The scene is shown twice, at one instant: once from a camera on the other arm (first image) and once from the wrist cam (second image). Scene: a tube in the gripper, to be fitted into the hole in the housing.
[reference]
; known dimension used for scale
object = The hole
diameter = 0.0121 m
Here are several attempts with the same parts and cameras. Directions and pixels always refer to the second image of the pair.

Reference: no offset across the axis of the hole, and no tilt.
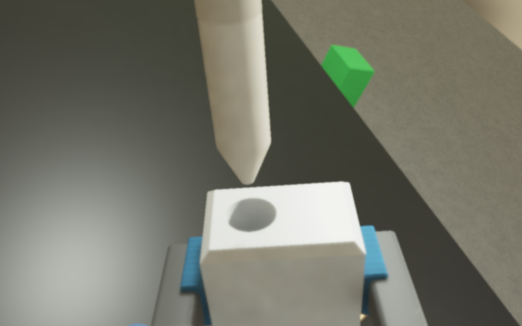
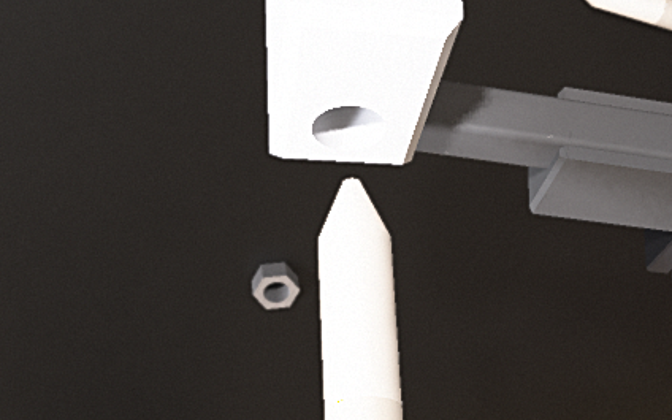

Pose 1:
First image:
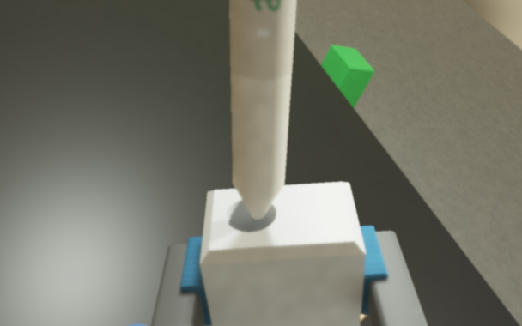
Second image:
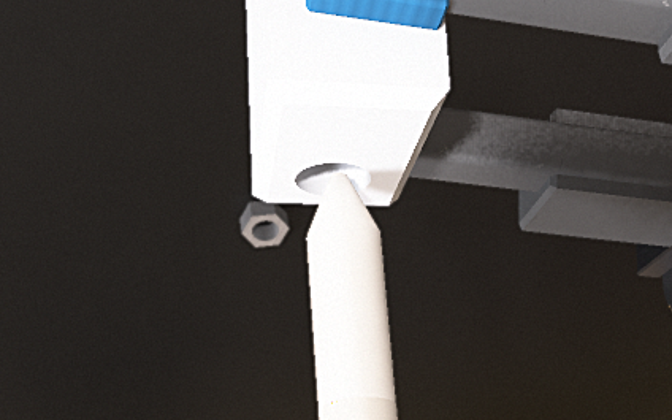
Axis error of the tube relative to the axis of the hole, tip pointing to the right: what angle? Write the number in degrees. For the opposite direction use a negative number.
-2
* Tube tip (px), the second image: (339, 177)

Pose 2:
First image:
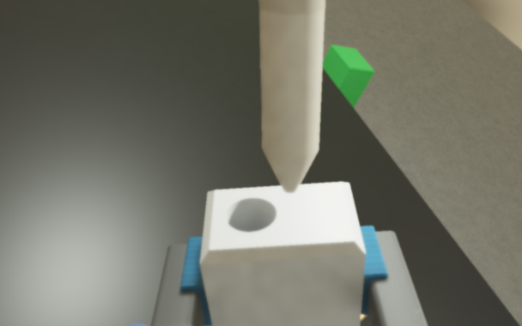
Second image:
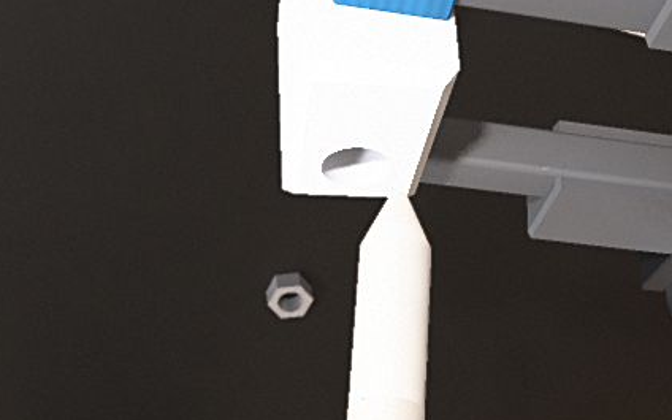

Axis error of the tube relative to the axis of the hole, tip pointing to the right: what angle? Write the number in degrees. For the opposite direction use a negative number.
6
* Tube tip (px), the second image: (398, 196)

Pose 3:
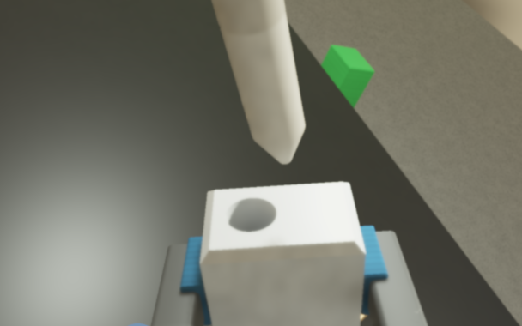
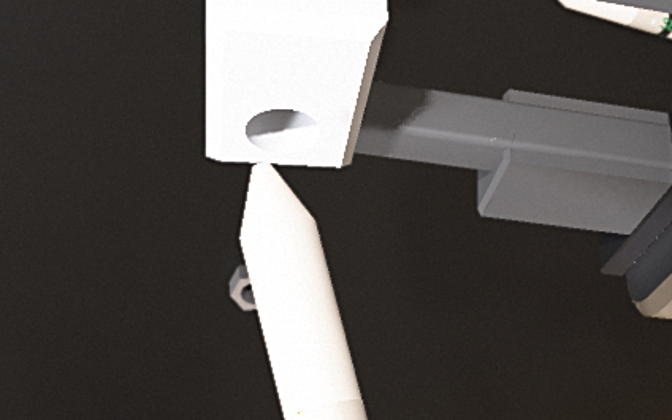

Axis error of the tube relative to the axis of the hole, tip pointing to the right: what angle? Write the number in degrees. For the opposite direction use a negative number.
-12
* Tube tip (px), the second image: (261, 167)
